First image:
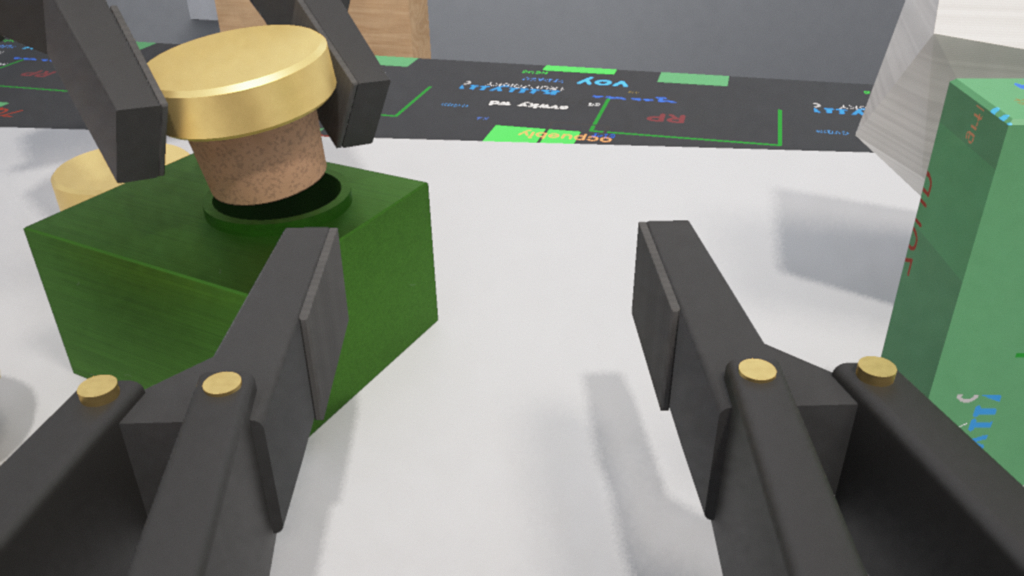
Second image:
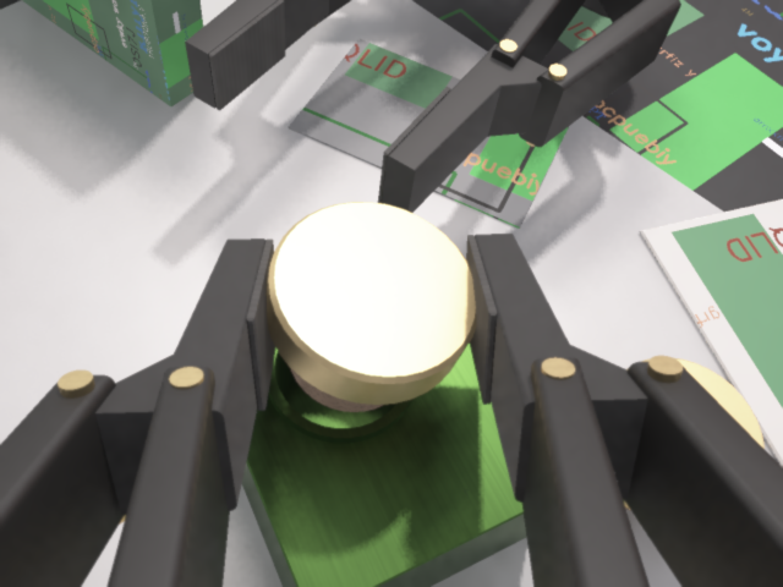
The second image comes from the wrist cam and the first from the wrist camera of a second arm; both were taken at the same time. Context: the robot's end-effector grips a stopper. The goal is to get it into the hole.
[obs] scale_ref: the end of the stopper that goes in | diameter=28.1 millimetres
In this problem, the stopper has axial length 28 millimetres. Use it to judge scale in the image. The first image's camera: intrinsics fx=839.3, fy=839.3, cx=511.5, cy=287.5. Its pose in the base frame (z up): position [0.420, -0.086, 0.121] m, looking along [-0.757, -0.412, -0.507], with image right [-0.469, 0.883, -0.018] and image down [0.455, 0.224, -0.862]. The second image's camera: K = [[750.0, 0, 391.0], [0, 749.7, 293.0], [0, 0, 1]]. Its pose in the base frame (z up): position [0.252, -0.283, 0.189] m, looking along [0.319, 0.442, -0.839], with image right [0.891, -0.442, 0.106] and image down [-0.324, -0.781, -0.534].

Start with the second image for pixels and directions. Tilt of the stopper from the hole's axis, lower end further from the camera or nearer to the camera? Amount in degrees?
nearer, 1°
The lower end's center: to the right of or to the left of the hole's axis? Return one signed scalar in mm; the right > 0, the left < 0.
1.3
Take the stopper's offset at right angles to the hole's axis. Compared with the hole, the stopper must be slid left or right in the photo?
Left
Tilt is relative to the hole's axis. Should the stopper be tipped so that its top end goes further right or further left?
left
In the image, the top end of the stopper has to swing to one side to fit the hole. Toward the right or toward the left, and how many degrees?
Toward the left, 7°
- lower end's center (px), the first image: (269, 175)
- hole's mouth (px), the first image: (277, 192)
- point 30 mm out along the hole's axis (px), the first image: (255, 62)
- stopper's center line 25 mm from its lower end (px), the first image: (236, 69)
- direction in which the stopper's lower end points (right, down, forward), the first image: [0.11, 0.81, 0.57]
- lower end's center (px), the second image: (349, 355)
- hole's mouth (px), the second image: (342, 365)
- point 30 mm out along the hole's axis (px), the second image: (350, 291)
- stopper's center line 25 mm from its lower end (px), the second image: (374, 292)
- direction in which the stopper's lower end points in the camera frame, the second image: [-0.23, 0.53, 0.82]
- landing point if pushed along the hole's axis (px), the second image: (348, 364)
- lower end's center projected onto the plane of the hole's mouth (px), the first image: (272, 194)
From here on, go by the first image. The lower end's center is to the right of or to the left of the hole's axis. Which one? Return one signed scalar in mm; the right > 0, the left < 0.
-1.2
